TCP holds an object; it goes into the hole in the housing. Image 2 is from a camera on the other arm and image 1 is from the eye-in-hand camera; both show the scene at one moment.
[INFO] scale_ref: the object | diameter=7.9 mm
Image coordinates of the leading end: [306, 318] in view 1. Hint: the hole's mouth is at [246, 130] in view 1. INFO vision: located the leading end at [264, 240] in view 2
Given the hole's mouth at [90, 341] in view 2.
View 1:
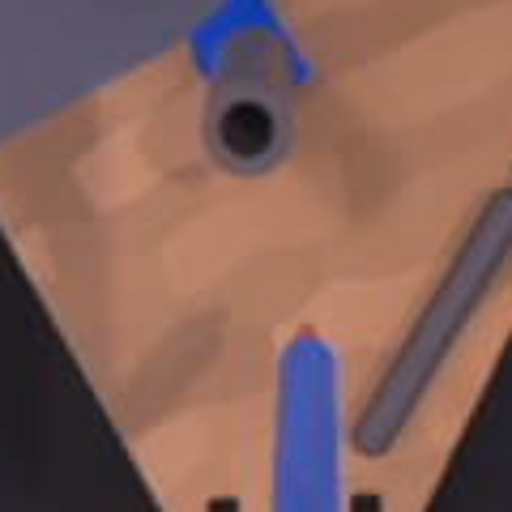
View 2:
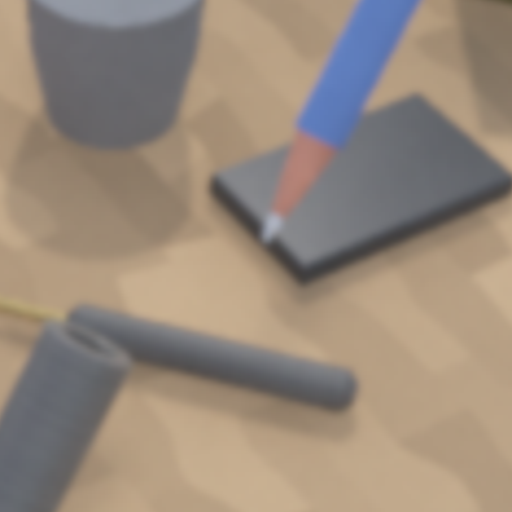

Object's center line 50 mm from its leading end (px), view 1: [305, 476]
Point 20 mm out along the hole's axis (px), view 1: [243, 170]
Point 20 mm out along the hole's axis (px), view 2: [154, 216]
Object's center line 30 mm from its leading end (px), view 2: [361, 55]
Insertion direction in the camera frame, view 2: [-0.44, 0.86, 0.24]
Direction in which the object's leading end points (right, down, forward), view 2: [-0.43, 0.86, 0.26]
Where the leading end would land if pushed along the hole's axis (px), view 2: [195, 372]
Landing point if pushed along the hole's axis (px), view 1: [304, 264]
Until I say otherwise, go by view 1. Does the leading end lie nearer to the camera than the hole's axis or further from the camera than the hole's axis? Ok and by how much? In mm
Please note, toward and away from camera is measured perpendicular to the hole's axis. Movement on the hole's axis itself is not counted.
Further, 21 mm
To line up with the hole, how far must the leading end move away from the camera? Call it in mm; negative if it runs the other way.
-21
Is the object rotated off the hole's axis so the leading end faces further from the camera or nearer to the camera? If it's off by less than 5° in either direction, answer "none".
none
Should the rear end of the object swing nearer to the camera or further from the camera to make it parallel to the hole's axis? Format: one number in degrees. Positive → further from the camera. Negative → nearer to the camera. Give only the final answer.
1
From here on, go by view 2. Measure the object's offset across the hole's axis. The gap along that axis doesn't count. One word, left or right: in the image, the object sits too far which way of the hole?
right
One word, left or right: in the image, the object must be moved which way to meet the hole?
left
